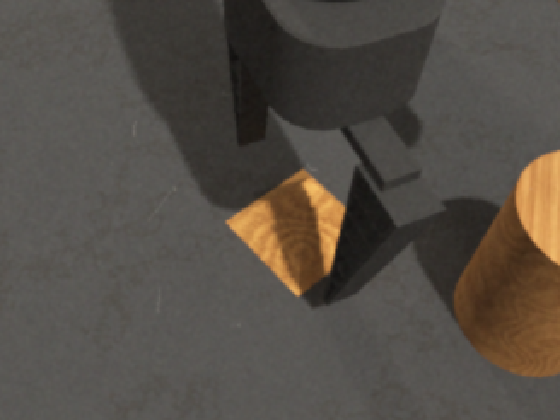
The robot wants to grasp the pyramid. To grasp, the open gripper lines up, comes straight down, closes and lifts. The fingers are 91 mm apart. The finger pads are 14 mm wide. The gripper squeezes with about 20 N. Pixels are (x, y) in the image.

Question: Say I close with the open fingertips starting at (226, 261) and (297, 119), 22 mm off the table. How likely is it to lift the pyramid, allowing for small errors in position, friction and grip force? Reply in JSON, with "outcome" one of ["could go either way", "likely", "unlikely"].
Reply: {"outcome": "unlikely"}
